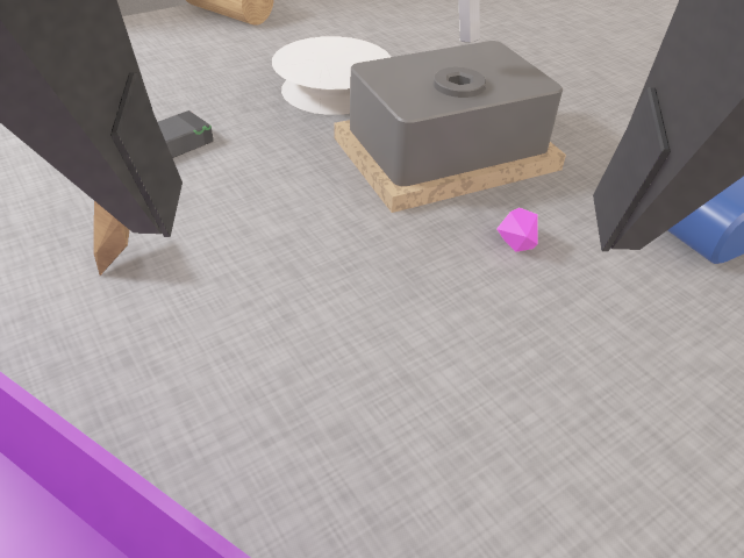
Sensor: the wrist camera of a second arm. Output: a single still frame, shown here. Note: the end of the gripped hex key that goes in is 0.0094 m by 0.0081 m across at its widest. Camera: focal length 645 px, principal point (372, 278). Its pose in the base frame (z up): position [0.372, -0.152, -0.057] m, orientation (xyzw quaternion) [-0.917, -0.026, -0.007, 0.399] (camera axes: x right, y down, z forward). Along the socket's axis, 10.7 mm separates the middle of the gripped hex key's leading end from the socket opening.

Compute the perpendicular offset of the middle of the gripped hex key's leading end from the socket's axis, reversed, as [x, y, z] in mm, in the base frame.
[-3.5, -14.4, 0.0]
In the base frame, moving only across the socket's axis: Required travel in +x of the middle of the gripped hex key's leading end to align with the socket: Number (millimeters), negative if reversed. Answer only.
-3.5
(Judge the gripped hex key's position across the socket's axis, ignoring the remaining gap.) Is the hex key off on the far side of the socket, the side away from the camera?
Yes
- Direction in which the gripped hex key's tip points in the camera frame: [0.12, 0.72, 0.68]
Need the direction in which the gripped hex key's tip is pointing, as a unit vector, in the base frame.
[0.15, 0.01, -0.99]
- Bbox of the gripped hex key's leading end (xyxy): [461, 34, 478, 42]
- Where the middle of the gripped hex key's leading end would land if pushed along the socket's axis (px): (466, 63)
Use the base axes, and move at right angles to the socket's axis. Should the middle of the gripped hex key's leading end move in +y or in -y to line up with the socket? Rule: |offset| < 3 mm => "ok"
-y
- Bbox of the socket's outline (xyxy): [449, 72, 470, 83]
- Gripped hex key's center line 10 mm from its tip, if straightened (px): (473, 14)
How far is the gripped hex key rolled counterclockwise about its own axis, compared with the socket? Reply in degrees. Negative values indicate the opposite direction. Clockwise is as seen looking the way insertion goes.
2
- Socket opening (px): (459, 78)
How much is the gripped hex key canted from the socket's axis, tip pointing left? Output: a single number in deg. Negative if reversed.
-9
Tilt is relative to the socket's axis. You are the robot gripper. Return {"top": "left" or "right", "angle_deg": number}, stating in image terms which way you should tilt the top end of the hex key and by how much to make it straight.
{"top": "right", "angle_deg": 9}
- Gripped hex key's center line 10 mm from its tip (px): (469, 14)
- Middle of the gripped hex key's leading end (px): (469, 38)
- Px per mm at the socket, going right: 2.4
